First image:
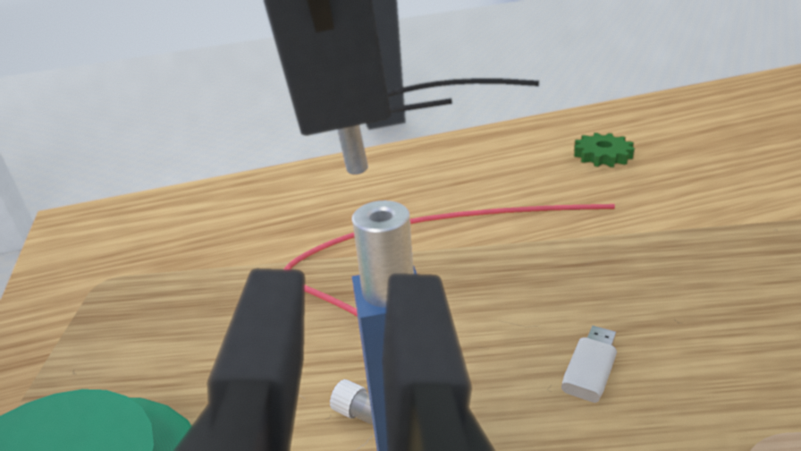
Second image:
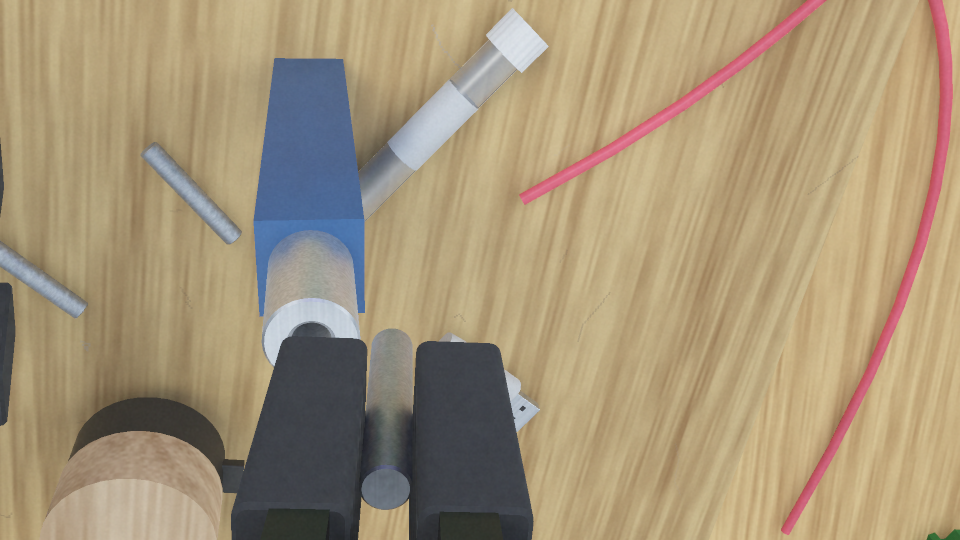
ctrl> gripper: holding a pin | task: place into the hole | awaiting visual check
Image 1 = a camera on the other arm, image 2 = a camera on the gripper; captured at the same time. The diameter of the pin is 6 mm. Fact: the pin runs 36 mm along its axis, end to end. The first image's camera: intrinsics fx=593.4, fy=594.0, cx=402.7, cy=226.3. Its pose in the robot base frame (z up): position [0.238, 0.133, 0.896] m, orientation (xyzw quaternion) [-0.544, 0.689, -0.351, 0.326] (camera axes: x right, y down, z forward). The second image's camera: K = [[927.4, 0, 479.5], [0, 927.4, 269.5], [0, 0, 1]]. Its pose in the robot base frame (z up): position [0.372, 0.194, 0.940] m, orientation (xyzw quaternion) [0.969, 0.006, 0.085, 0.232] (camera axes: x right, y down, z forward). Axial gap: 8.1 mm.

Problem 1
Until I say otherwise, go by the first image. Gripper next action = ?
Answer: Swing the pin's back end 5 deg right and 6 deg farther from the camera, pivoting on its leading end. Move the pin 4.8 mm right and 11.4 mm closer to the camera. Then slide it straight in.
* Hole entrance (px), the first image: (380, 214)
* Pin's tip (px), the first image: (357, 169)
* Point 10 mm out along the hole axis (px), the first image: (377, 181)
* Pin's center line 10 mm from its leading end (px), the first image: (350, 137)
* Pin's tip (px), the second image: (392, 345)
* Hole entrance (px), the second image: (311, 342)
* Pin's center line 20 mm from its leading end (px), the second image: (389, 415)
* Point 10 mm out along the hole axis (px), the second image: (311, 377)
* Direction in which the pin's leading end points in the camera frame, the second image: [-0.07, -0.37, 0.93]
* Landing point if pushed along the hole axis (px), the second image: (387, 318)
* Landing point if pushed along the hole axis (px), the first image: (360, 195)

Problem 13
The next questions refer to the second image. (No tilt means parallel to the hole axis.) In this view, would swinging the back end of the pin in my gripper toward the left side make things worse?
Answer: Yes

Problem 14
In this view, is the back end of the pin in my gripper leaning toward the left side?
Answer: Yes
